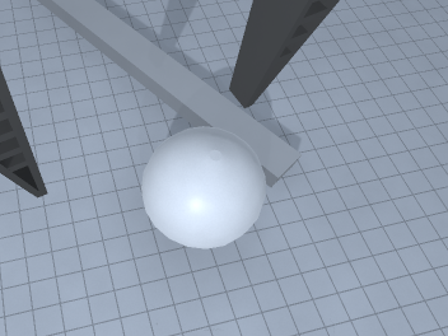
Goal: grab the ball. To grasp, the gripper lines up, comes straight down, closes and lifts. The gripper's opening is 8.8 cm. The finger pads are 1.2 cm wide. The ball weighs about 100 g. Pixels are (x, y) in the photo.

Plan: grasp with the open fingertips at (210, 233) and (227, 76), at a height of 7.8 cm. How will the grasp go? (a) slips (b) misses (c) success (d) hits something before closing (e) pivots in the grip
b
